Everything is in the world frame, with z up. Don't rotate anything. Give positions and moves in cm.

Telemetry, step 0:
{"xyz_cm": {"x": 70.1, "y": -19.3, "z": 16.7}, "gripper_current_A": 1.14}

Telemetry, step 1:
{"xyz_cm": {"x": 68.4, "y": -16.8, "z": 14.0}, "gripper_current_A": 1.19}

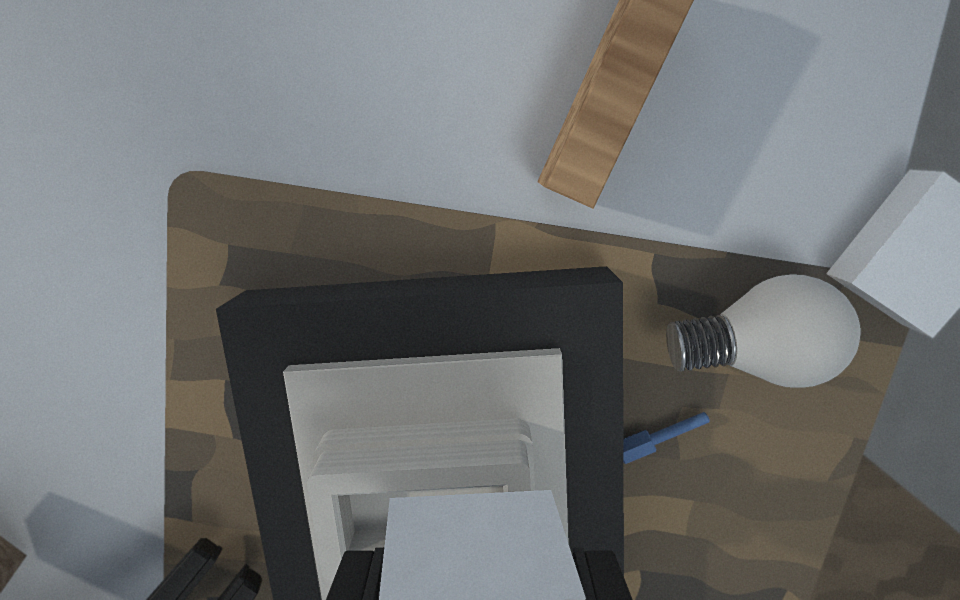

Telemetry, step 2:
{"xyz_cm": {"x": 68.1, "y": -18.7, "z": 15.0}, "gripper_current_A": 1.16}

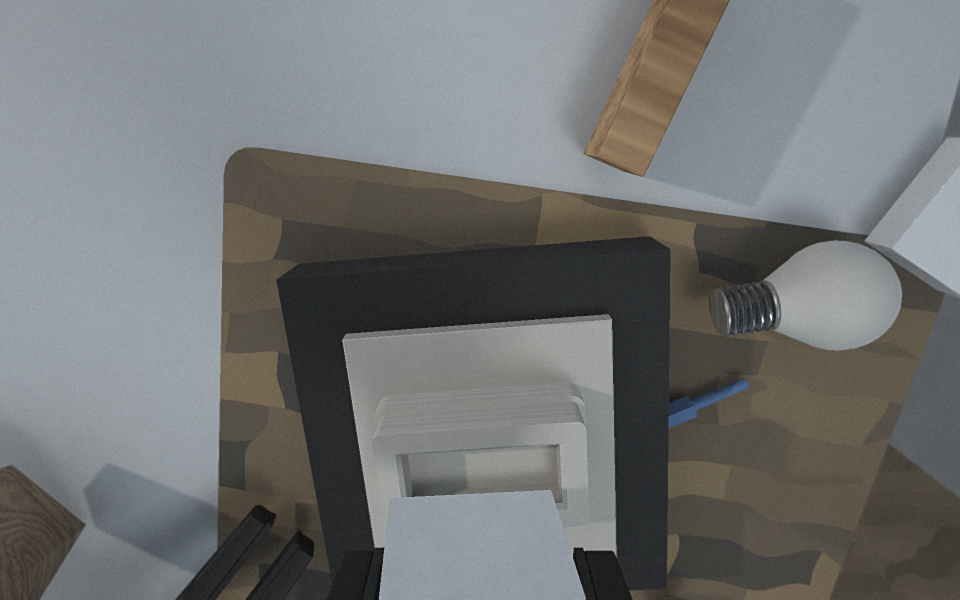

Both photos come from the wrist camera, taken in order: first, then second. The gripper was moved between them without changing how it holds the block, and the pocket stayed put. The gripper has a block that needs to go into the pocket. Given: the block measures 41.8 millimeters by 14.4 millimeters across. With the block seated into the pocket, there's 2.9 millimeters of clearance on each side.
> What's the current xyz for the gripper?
{"x": 68.1, "y": -18.7, "z": 15.0}
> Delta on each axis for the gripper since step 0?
{"x": -2.0, "y": 0.6, "z": -1.7}
